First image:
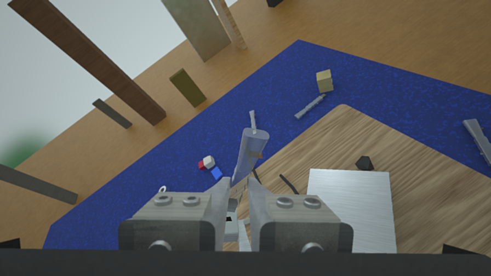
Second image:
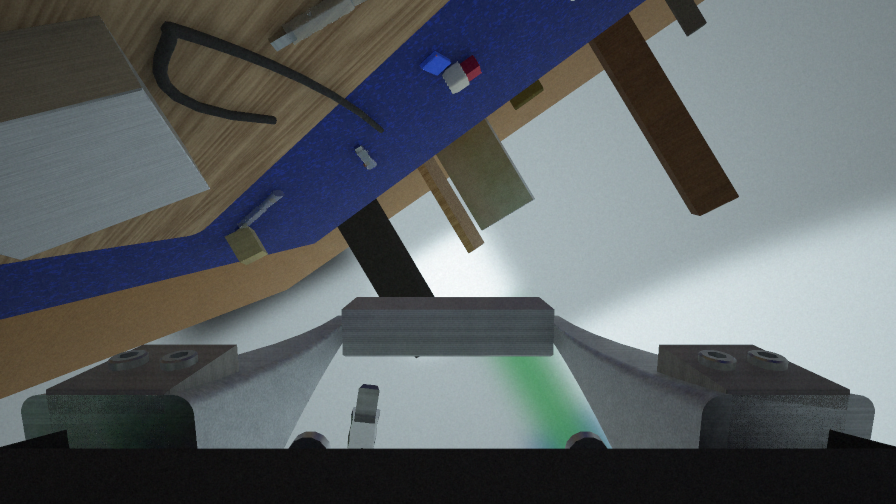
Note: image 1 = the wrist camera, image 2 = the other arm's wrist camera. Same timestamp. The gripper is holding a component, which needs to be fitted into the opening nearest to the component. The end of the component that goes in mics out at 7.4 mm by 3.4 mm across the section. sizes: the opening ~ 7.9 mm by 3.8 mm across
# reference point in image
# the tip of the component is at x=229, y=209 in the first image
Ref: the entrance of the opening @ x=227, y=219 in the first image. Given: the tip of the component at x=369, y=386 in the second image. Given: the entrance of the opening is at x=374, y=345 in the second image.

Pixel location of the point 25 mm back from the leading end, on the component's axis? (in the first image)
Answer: x=236, y=190

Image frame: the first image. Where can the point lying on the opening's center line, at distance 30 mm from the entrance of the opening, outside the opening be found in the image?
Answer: x=227, y=198

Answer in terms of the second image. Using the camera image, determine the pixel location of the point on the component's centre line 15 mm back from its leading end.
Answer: x=364, y=425

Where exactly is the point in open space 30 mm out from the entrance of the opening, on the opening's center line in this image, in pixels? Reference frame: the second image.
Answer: x=376, y=424

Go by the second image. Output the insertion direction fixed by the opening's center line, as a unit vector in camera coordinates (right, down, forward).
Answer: [0.00, -1.00, -0.08]

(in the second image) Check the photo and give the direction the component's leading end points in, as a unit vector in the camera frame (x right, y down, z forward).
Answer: [0.16, -0.98, -0.07]

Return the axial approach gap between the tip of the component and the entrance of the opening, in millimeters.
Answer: 15

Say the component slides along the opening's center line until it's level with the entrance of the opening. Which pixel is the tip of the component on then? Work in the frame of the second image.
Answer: x=369, y=345

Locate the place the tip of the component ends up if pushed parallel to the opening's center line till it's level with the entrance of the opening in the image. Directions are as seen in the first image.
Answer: x=229, y=219

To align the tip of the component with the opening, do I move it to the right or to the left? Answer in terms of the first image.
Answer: left

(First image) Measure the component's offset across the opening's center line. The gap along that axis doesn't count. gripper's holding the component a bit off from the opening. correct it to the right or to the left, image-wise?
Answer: to the left

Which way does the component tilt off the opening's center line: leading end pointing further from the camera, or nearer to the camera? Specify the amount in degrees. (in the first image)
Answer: 0.1° nearer

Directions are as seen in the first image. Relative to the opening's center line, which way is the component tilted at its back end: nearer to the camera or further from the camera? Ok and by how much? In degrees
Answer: 0.1° further

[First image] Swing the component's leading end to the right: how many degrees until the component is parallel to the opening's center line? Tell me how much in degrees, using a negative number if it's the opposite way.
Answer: 9.2

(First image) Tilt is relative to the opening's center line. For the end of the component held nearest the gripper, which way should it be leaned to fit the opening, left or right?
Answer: left

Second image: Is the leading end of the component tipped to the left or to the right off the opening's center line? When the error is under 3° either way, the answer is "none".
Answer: right

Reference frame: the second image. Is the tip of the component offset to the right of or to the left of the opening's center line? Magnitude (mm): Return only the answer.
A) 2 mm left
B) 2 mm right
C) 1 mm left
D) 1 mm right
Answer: A

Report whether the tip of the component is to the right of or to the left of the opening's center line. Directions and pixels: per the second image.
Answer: left
